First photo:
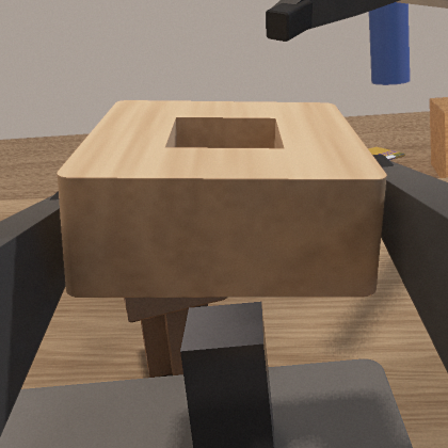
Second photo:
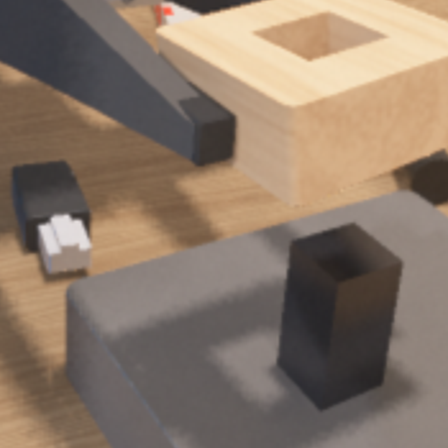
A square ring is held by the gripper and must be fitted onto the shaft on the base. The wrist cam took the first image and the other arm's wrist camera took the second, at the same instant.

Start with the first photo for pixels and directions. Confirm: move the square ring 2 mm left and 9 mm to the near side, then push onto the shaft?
Not yet. That move goes the wrong way. Swing the square ring's upper end 6° left and 4° to the far side, pivoting on its leading end. Move the square ring 2 mm left and 9 mm to the far side. Then guide it straight on.

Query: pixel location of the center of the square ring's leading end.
(224, 228)

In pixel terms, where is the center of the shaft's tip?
(223, 324)

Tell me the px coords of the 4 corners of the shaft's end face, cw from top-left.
(188, 308), (261, 301), (263, 343), (180, 351)

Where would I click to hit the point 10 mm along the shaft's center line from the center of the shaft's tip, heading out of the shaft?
(218, 281)

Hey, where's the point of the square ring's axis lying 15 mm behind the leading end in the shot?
(225, 151)

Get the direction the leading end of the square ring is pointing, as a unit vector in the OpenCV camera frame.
[-0.02, 0.96, 0.27]

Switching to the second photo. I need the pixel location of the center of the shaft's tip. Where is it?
(346, 250)

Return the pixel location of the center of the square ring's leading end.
(321, 123)

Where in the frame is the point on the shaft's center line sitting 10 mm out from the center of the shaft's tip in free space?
(352, 208)

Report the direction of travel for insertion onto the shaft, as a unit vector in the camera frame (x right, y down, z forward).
[-0.11, 0.92, 0.38]

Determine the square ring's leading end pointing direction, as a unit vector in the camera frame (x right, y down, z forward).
[0.02, 0.92, 0.39]

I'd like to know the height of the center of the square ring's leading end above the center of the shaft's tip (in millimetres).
25 mm

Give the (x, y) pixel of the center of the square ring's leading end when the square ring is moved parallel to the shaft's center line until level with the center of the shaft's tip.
(308, 232)

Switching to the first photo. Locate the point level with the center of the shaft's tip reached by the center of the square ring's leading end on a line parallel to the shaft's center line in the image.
(237, 349)

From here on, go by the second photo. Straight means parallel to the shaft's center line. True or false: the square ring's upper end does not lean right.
true

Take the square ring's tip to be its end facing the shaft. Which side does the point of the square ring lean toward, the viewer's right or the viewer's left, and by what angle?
The viewer's right, 7°
